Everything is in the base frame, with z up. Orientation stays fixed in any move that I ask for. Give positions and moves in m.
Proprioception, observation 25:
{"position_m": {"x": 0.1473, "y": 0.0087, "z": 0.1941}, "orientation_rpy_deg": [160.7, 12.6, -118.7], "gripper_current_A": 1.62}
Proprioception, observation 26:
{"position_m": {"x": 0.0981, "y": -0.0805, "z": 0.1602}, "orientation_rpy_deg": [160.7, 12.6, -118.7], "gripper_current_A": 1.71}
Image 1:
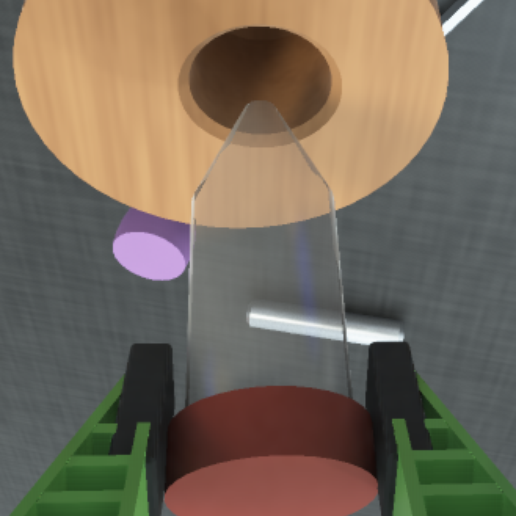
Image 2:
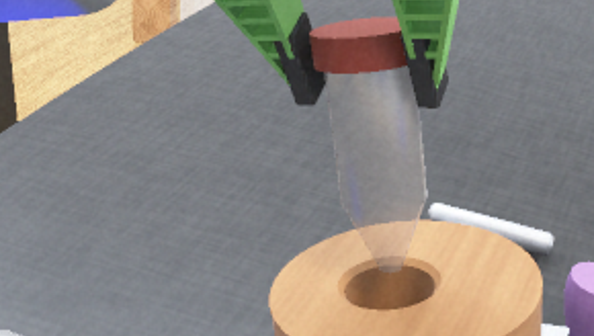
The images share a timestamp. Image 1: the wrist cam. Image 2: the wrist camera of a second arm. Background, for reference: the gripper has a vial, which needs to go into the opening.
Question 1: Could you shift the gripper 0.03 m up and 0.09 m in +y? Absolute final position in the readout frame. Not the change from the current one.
{"x": 0.0981, "y": 0.0095, "z": 0.1902}
